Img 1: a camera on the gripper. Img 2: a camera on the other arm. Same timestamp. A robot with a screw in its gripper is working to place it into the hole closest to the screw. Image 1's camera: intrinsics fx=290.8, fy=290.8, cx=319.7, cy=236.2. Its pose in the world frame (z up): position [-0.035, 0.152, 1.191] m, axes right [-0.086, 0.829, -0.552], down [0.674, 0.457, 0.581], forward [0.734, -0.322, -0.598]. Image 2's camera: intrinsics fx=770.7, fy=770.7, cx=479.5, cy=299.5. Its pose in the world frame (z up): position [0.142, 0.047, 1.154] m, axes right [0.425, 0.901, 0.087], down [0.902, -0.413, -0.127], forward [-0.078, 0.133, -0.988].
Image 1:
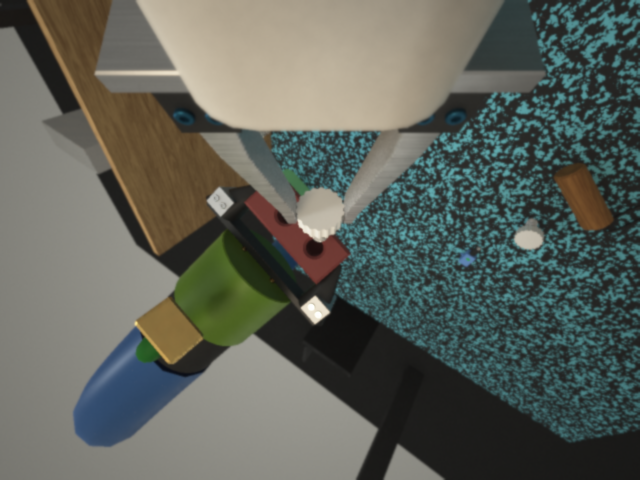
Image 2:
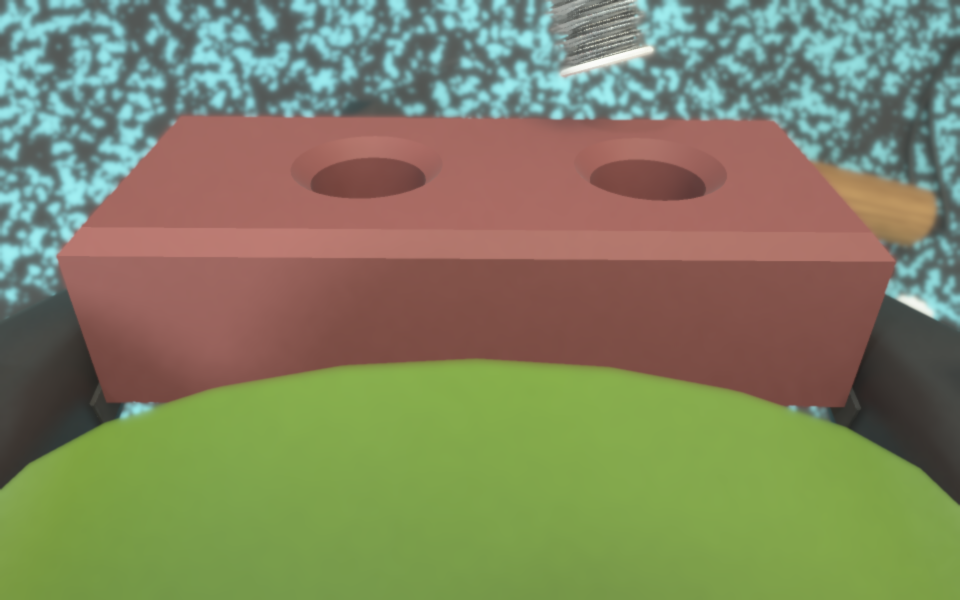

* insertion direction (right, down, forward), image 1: [0.07, -0.03, 1.00]
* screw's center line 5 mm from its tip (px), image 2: (597, 24)
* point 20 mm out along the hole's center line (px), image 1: (311, 249)
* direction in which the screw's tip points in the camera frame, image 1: [0.00, 0.38, 0.93]
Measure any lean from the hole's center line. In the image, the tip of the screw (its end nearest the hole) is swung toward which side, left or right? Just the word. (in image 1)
left
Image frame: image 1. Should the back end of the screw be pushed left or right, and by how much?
Left, 3.8°
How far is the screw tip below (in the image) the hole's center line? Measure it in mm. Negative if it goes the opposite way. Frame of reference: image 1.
-10.2
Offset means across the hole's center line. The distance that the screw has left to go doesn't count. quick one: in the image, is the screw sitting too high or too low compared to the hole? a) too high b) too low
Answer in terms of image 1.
a
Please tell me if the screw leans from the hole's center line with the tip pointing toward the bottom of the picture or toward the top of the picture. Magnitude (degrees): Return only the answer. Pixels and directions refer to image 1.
24.2° down
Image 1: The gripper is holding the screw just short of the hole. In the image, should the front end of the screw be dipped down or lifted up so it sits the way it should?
up
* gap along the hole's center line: 8.5 mm
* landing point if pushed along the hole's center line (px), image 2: (600, 132)
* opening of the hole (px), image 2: (649, 166)
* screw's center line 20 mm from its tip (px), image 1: (320, 222)
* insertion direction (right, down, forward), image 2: [-0.01, 0.83, 0.56]
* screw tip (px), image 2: (606, 66)
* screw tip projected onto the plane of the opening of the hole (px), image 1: (321, 234)
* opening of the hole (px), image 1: (314, 247)
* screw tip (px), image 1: (320, 234)
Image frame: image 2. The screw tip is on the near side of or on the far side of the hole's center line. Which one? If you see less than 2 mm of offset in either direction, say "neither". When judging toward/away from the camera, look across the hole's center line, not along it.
far side
